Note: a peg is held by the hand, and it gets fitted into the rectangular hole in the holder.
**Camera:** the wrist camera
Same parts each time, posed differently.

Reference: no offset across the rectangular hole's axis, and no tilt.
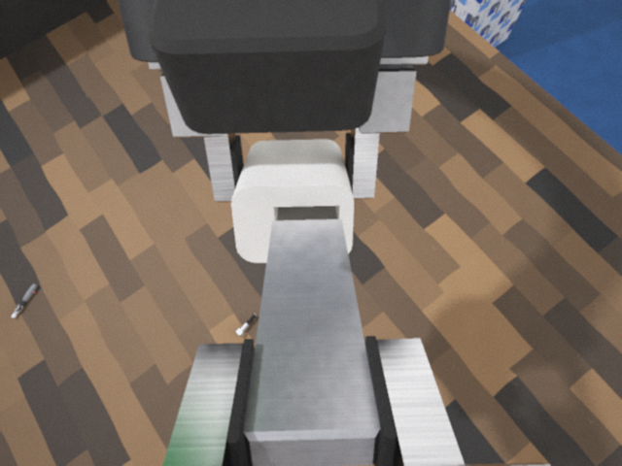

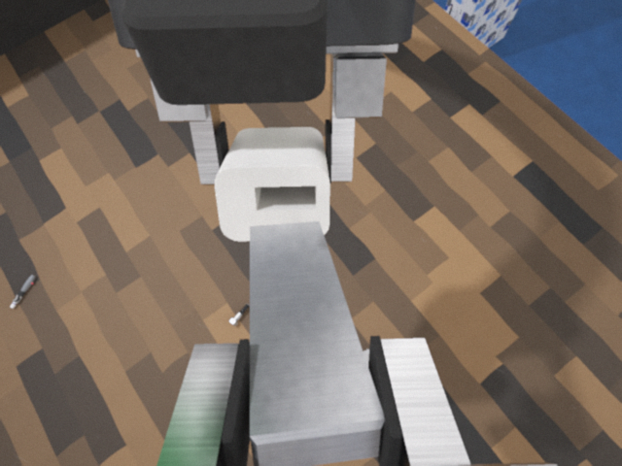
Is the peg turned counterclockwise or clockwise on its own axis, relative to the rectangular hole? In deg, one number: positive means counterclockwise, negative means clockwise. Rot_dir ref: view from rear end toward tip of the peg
0
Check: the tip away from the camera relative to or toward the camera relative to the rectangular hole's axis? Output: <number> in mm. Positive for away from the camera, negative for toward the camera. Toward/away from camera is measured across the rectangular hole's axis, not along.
4.1
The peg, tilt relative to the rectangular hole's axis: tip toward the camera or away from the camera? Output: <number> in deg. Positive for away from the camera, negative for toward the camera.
2
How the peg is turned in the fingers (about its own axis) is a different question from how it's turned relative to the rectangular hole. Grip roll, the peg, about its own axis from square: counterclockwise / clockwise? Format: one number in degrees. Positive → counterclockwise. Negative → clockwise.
0
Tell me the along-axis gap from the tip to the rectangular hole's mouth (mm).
25.5 mm

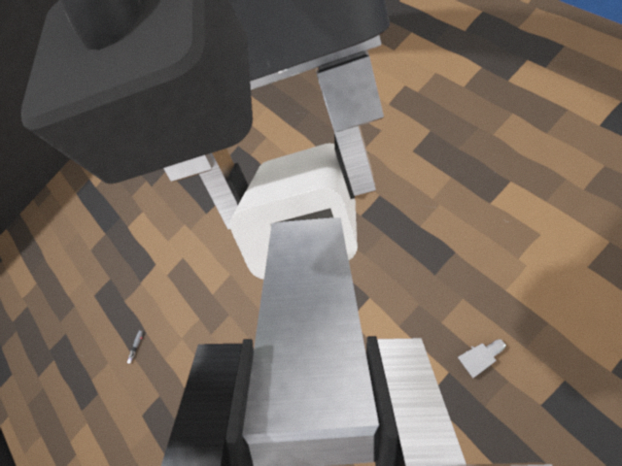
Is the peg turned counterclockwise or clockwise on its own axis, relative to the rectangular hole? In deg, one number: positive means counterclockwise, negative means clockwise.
-13
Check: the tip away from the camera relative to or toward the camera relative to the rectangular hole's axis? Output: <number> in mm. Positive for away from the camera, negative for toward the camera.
-4.6
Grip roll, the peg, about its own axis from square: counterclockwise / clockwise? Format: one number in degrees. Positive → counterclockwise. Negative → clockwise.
4
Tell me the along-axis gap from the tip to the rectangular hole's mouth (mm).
11.1 mm

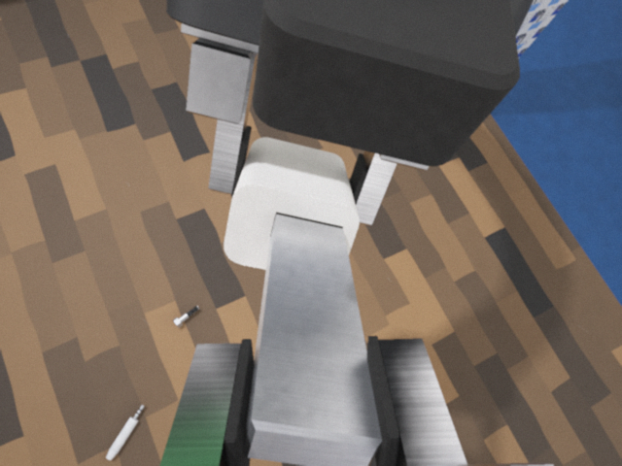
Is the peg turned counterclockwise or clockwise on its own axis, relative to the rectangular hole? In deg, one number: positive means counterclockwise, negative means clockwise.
0
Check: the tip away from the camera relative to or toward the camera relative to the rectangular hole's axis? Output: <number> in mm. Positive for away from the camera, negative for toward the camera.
0.1
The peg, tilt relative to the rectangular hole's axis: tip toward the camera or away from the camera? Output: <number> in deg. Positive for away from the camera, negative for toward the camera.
0
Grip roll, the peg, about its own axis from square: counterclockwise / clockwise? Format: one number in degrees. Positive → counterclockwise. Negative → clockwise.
-15
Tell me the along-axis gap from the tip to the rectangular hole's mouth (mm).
0.3 mm
